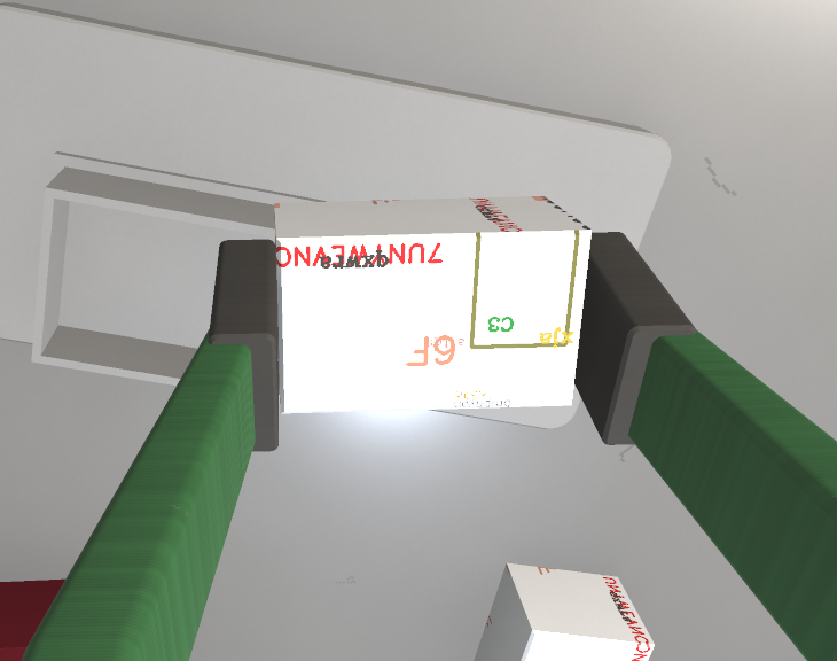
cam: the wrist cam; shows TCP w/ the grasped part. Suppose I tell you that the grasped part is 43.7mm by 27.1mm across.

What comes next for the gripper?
Swing the grasped part's tail end 3 degrees away from the camera, pivoting on its leading end. Twist it 12 degrees clockwise, as seen from its tail end. Shift the grasped part 0.039 m left and 0.002 m away from the camera. Then push it straight in.
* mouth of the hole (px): (180, 303)
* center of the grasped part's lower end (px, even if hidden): (406, 278)
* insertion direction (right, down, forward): [-0.01, -0.41, 0.91]
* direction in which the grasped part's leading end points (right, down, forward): [-0.02, -0.36, 0.93]

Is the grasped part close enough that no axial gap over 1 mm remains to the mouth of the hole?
yes
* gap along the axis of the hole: 0.001 m
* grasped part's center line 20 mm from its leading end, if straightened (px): (425, 326)
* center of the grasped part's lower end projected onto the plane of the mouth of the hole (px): (405, 276)
